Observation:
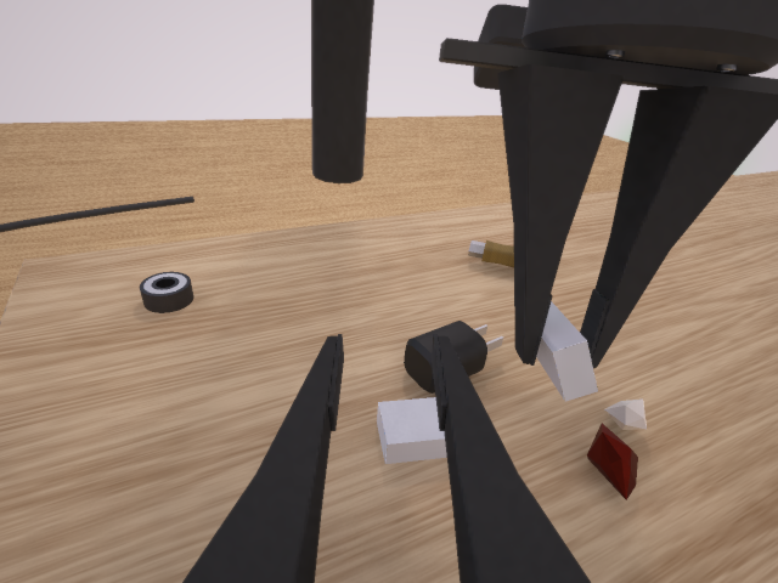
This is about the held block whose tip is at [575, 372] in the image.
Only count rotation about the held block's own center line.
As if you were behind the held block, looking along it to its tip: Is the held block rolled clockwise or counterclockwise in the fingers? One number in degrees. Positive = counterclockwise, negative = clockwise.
-26
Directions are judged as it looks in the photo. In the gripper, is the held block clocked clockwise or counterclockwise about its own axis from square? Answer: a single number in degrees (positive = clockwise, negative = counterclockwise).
-26
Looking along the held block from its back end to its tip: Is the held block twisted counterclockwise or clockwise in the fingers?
clockwise
